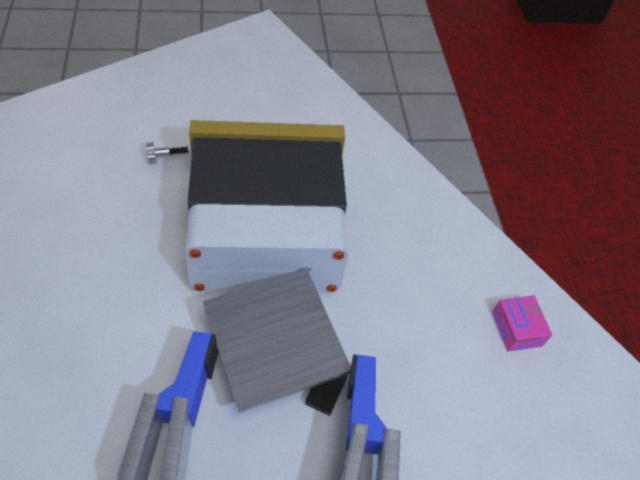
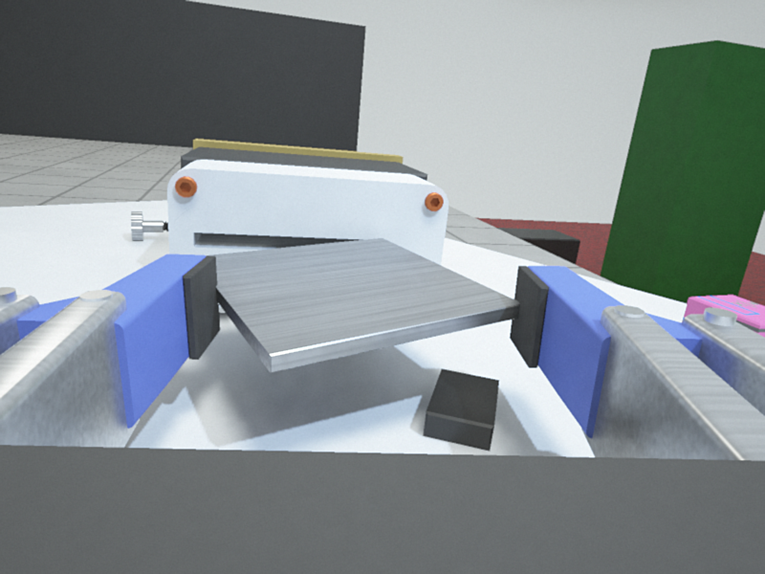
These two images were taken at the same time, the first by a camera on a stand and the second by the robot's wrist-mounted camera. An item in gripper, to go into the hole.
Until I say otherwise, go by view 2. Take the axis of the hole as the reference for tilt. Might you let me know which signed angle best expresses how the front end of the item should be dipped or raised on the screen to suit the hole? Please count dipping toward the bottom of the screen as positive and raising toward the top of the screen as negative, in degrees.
+2.0°

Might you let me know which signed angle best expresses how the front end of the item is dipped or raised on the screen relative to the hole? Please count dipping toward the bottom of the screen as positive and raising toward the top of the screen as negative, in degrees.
-2.0°

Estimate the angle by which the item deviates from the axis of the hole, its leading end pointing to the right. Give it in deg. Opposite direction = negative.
-18.9

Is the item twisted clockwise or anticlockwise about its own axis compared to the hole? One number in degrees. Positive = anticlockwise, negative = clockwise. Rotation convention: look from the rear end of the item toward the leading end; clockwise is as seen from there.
3.0

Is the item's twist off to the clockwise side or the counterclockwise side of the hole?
counterclockwise
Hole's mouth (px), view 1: (256, 269)
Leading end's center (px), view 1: (255, 286)
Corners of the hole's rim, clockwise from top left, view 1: (200, 266), (311, 267), (310, 272), (200, 271)
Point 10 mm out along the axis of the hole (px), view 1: (255, 284)
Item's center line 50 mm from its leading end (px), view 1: (286, 366)
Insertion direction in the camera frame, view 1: [-0.05, -0.81, 0.58]
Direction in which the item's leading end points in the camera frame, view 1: [-0.37, -0.78, 0.51]
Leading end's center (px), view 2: (296, 252)
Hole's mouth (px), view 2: (294, 243)
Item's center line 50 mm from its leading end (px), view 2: (378, 309)
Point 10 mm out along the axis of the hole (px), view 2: (295, 251)
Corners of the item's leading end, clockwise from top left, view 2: (191, 256), (382, 237), (381, 248), (192, 269)
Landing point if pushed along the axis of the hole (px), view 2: (294, 243)
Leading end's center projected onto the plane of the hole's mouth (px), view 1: (256, 269)
